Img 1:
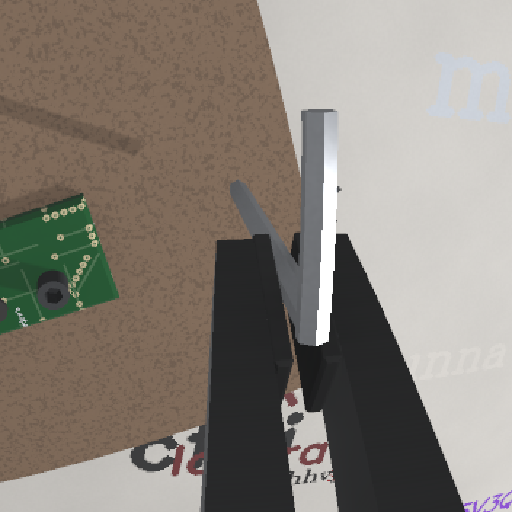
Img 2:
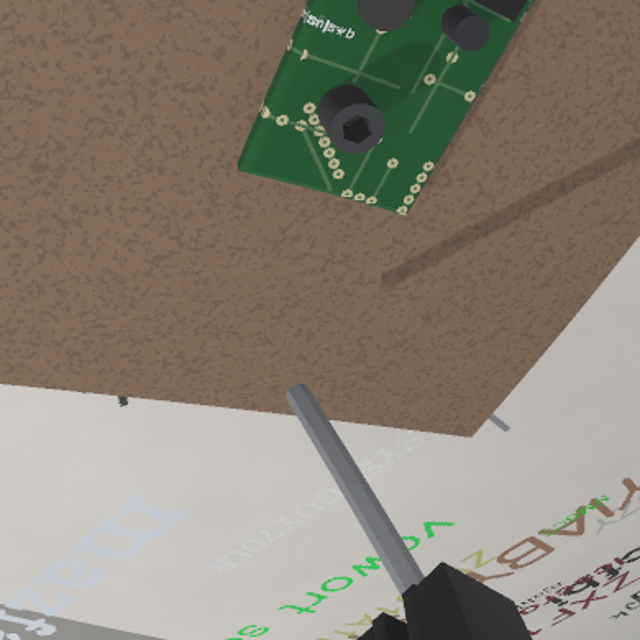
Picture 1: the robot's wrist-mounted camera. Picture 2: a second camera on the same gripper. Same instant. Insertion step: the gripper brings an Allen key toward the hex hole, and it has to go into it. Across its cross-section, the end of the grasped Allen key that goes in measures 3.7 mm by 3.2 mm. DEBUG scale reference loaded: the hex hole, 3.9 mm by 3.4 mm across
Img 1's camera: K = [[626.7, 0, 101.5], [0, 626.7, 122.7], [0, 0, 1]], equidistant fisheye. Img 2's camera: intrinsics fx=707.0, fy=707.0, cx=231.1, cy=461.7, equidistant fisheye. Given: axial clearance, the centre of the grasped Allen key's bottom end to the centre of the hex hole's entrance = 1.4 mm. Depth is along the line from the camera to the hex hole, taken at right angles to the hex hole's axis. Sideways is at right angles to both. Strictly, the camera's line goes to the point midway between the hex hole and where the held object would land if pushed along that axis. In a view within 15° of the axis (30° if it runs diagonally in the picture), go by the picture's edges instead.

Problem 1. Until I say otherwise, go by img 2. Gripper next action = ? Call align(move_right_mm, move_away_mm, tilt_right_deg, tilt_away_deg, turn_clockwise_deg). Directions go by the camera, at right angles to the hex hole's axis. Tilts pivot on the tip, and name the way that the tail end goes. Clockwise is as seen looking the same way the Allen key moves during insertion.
align(20.4, -37.5, -12, 0, -15)

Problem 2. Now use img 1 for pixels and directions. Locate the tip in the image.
[237, 188]

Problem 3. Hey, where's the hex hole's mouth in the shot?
[53, 295]

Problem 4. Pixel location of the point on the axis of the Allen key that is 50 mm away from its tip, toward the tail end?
[289, 280]

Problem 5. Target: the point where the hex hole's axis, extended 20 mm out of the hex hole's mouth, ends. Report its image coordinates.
[56, 349]

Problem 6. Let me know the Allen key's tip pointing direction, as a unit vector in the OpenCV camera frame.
[0.08, -0.12, 0.99]

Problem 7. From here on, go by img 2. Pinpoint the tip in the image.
[295, 390]

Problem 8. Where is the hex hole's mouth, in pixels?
[357, 129]

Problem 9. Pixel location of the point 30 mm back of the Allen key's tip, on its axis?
[389, 546]

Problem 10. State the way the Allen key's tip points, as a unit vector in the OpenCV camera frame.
[-0.34, -0.71, 0.62]

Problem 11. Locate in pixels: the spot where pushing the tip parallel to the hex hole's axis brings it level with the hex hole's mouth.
[293, 384]

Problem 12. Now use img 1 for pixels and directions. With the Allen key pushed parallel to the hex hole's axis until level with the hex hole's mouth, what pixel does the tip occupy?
[235, 186]
